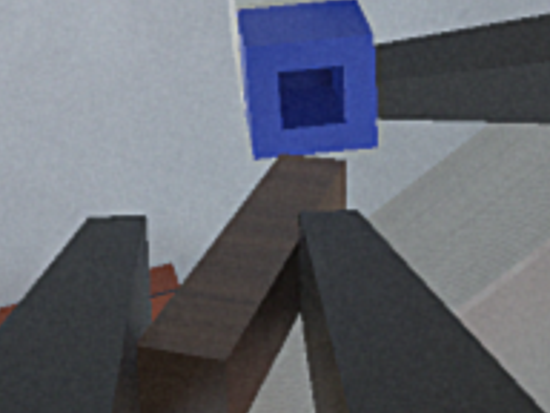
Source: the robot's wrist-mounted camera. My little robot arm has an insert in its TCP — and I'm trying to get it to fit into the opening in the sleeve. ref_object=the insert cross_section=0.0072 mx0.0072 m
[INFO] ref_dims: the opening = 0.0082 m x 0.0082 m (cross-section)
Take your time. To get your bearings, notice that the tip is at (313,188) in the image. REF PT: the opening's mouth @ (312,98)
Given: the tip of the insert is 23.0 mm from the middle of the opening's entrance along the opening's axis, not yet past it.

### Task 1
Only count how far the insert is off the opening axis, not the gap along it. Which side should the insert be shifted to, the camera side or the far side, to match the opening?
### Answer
The far side, 2.1 mm.
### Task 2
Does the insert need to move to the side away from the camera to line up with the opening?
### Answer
Yes
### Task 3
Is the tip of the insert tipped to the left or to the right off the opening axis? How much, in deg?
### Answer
19 deg right
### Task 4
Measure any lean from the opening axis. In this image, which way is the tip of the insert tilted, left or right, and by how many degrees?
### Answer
Right, 19 degrees
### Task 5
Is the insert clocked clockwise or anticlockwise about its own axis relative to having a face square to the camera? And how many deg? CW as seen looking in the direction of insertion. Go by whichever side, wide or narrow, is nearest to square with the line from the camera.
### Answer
30 deg anticlockwise
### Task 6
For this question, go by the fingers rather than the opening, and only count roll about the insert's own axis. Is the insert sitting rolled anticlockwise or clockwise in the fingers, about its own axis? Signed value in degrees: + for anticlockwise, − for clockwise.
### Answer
0
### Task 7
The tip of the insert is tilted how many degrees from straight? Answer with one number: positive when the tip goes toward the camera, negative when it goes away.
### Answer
-14°
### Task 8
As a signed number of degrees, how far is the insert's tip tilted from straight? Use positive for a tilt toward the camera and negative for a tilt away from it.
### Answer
-14°
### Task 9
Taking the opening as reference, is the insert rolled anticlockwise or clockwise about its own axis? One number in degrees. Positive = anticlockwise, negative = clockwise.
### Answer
-1
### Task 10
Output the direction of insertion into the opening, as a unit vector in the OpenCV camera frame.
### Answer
[-0.03, -0.36, 0.93]
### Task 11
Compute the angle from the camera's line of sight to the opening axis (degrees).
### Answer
29
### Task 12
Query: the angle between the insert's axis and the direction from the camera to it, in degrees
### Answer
27
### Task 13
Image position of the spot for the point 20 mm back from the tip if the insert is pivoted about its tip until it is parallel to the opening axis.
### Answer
(346,306)
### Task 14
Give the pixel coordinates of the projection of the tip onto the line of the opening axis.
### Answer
(344,197)
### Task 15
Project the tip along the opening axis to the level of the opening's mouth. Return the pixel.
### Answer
(286,90)
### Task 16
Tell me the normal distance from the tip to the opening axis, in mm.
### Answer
3.6
